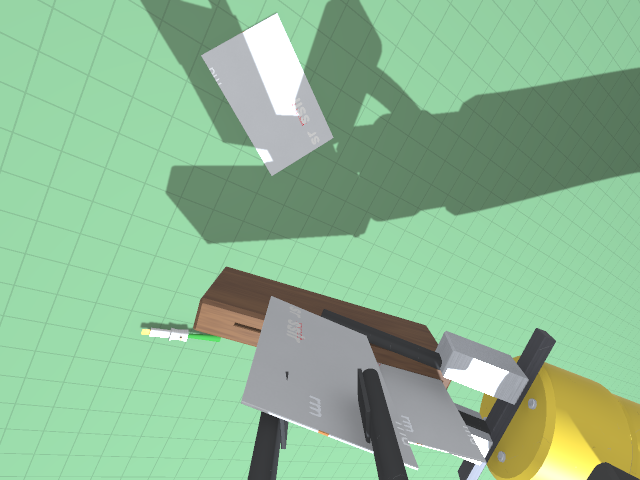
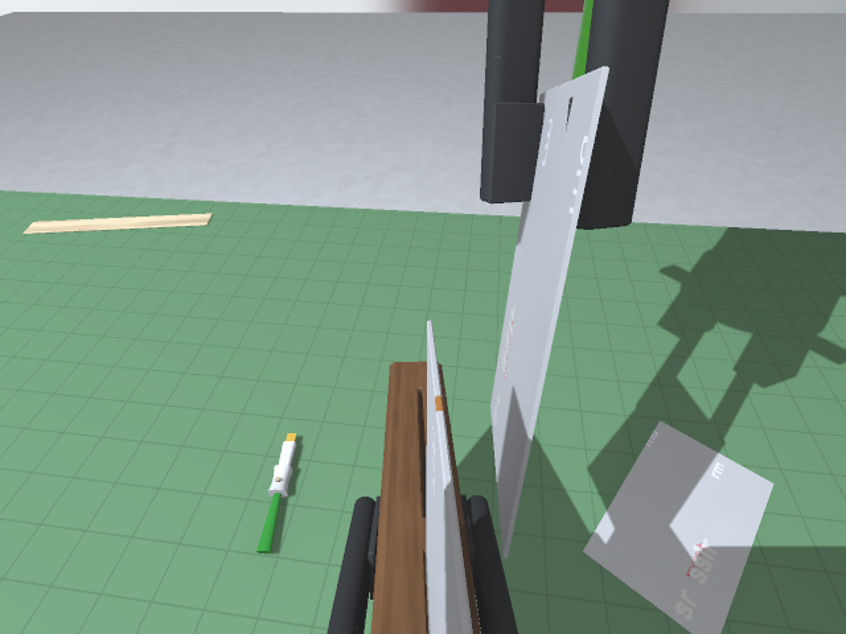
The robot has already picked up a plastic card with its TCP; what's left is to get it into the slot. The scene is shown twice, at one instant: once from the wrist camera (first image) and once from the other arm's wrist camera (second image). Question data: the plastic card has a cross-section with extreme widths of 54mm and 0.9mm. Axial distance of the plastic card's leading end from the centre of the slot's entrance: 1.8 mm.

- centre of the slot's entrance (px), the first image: [284, 337]
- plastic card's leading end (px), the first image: [319, 316]
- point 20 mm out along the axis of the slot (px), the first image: [280, 359]
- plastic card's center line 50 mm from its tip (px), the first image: [324, 367]
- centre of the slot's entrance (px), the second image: [422, 439]
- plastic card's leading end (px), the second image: [497, 466]
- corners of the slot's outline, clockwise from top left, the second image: [418, 389], [422, 389], [429, 512], [423, 512]
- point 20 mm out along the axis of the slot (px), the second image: [422, 376]
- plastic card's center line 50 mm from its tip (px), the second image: [530, 276]
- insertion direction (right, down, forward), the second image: [0.00, 0.92, 0.39]
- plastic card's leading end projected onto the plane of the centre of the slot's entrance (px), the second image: [496, 471]
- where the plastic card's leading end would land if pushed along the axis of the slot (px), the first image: [319, 315]

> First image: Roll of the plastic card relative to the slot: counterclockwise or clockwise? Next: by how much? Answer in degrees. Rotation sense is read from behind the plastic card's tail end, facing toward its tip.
clockwise, 7°

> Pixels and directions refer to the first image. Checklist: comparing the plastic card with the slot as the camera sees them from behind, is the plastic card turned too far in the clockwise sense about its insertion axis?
Yes

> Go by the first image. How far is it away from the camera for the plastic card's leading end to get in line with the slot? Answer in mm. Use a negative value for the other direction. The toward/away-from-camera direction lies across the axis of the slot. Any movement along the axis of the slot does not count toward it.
14.5

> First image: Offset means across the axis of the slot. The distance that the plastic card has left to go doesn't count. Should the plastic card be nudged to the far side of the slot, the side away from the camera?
Yes

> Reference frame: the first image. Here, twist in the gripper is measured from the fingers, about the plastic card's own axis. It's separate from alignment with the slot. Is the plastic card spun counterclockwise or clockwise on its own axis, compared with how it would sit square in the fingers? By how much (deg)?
clockwise, 27°

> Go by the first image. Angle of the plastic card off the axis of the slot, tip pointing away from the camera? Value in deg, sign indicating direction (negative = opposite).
4

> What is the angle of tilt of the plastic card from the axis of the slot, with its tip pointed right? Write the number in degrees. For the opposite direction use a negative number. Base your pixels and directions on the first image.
-1

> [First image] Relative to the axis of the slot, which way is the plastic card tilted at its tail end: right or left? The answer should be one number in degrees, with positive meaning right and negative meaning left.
1

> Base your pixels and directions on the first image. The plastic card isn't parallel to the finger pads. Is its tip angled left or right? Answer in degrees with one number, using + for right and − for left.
-2

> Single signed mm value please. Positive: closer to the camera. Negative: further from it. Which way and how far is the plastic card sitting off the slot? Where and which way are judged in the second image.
11.3

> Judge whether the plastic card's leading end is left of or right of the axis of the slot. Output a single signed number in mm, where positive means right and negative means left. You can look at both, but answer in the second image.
19.7

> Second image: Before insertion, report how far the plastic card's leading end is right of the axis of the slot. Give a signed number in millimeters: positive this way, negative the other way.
19.7

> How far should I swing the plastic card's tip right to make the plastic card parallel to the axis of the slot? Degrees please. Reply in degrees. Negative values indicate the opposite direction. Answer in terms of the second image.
5
